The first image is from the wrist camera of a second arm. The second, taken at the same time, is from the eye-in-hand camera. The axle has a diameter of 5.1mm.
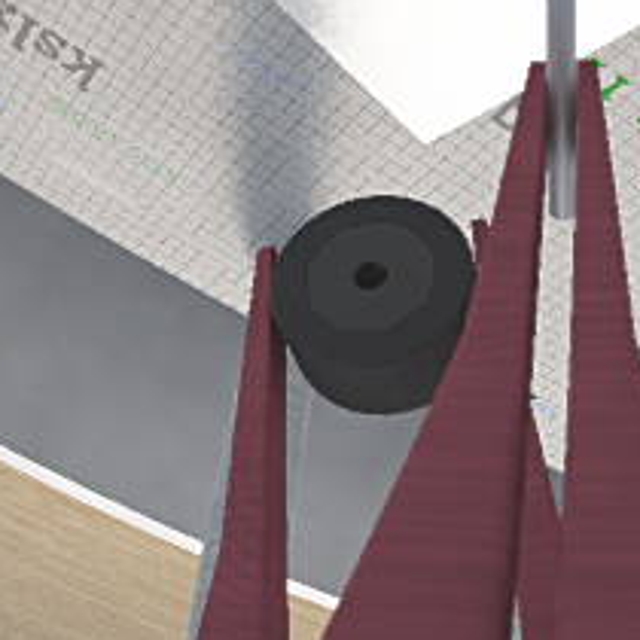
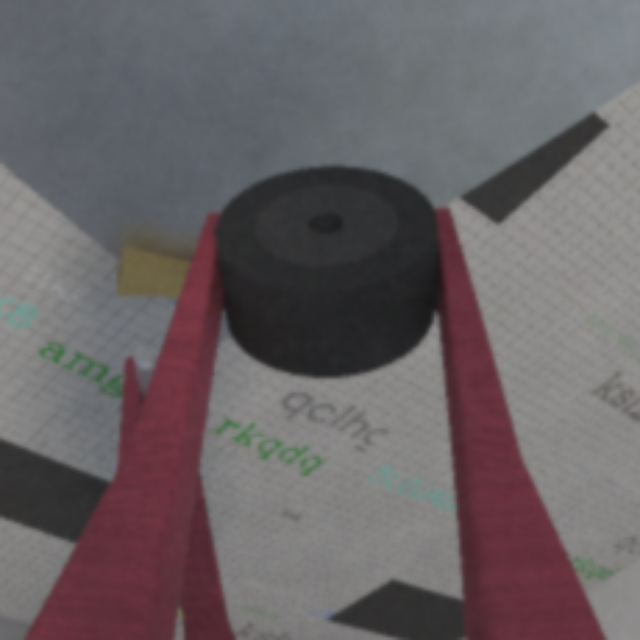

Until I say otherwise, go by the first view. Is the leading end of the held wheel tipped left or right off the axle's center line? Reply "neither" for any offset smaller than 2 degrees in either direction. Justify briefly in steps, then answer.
Leading end at (370, 275)
10 mm back along its center line: (380, 304)
If it were straight, that would be at (375, 316)
The difference has a component of 4.5 px right
At about 5.32 px/mm, that's 4.5 / 5.32 = 0.8 mm
Its back end leans asin(0.8 / 10) = 5° that way, so its leading end points left
=> left
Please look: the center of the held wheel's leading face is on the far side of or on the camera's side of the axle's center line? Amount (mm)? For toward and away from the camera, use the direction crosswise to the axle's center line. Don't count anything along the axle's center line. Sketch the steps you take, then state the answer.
The first view: leading end at (370, 275), axle at (562, 215)
The second view: leading end at (330, 310), axle at (146, 354)
Let g be the gap along the axis, d the offset away from the first view's camera, and s the offset to the right in the first view
s ≈ -34.6 mm
In the first view it looks 11.0 mm out along the axis: 0.8 g - 0.59 d - 0.07 s = 11.0
In the second view it looks 1.6 mm out along the axis: 0.54 g + 0.81 d + 0.21 s = 1.6
Solving: g = 12.6 mm, d = 2.5 mm
=> 2.5 mm to the far side
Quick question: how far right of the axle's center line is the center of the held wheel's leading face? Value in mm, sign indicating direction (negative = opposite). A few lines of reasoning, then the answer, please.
Leading end at (370, 275), axle at (562, 215)
Gap along the axis ≈ 12.7 mm
Pushed straight on, it lands at (362, 219)
Its miss has a component of 200.3 px left
Scale that way ≈ 5.79 px/mm
Offset = 200.3 / 5.79 = 34.6 mm
=> -34.6
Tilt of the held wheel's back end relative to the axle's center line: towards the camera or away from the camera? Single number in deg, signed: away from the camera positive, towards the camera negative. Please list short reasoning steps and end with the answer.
Leading end at (370, 275)
10 mm back along its center line: (380, 304)
If it were straight, that would be at (375, 316)
The difference has a component of 9.9 px away from the camera
At about 3.5 px/mm, that's 9.9 / 3.5 = 2.8 mm
Its back end leans asin(2.8 / 10) = 16° that way, so its leading end points towards the camera
=> 16
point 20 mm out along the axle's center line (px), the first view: (562, 302)
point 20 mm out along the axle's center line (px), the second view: (135, 294)
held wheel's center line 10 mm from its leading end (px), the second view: (328, 265)
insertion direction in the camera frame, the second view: [0.02, 0.66, 0.75]
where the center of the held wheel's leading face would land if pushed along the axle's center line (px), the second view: (327, 347)
